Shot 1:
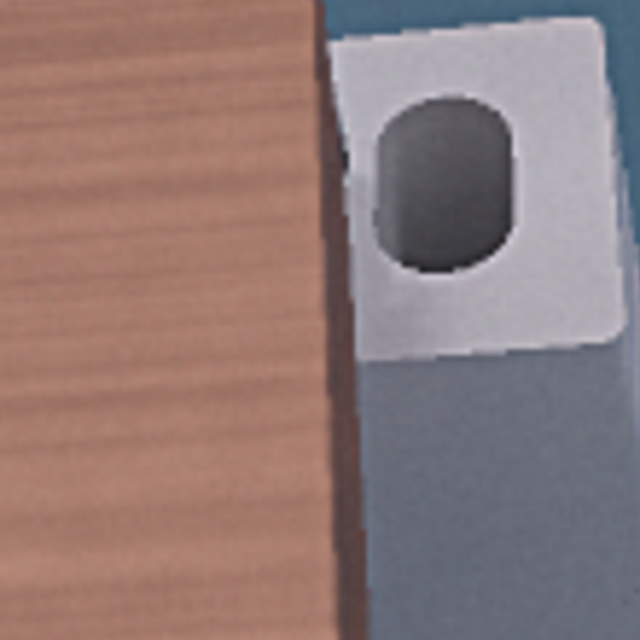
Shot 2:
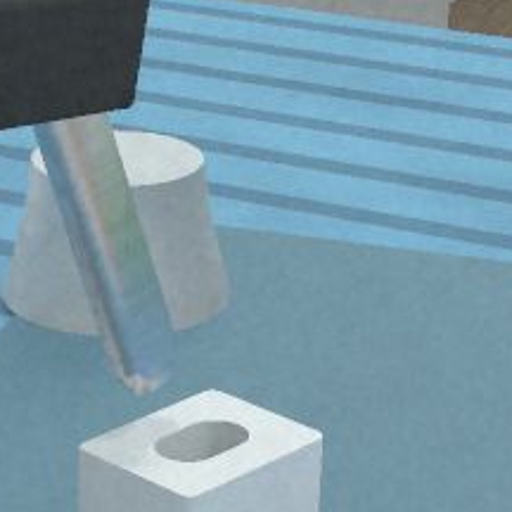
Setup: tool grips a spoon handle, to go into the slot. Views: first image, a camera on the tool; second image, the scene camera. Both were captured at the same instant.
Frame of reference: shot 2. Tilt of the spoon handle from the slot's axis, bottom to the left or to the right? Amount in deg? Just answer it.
18 deg right

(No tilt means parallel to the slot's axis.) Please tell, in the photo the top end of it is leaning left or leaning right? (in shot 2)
left

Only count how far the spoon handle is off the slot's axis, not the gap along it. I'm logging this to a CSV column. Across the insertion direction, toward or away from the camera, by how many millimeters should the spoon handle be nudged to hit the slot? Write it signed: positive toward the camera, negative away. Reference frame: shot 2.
2.8

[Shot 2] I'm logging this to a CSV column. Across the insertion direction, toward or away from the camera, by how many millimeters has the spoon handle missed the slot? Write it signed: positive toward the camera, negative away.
-2.8

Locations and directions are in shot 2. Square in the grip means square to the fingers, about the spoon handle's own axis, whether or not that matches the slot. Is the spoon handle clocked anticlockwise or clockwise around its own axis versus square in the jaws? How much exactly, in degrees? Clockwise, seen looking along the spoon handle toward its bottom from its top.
6 deg anticlockwise

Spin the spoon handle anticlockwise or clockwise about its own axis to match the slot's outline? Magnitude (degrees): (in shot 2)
8 deg clockwise

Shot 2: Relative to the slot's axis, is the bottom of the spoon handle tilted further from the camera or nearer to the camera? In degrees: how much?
6 deg nearer

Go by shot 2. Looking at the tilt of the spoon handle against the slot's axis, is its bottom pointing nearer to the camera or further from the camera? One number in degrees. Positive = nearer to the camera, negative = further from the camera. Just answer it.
6
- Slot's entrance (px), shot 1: (443, 182)
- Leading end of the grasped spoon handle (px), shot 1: (319, 146)
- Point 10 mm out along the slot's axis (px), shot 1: (422, 80)
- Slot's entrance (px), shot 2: (201, 440)
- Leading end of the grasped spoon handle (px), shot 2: (153, 384)
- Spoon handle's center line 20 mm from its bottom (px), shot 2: (113, 259)
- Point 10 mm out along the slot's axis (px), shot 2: (203, 379)
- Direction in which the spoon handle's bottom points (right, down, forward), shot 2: [0.30, 0.90, 0.32]
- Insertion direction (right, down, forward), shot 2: [0.00, 0.89, 0.45]
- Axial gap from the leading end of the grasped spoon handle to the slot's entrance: 7.7 mm
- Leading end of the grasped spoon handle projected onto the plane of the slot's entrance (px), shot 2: (152, 431)
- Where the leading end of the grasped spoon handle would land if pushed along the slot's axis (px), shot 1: (338, 224)

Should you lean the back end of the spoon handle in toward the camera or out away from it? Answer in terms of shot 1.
away

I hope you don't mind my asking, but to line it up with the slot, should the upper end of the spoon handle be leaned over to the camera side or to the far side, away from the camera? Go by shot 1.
Far side
